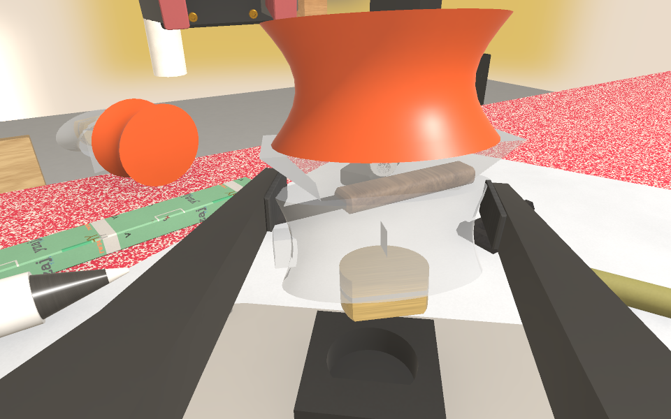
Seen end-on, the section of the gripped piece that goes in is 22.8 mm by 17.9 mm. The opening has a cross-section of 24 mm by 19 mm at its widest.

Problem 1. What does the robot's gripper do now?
Swing the gripped piece's top 3° right and 6° toward the camera, pivoting on its leading end. Twist it 14° clockwise, as seen from its top. Move the gripped piece 2.2 mm left and 7.8 mm toward the camera. Then push it straight in.

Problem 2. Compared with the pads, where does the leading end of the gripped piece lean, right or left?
right
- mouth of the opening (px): [372, 359]
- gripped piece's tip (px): [383, 304]
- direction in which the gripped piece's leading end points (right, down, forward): [0.04, 0.93, 0.36]
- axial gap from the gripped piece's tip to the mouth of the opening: 12.3 mm
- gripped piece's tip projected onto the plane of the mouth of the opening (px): [381, 338]
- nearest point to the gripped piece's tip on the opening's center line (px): [373, 323]
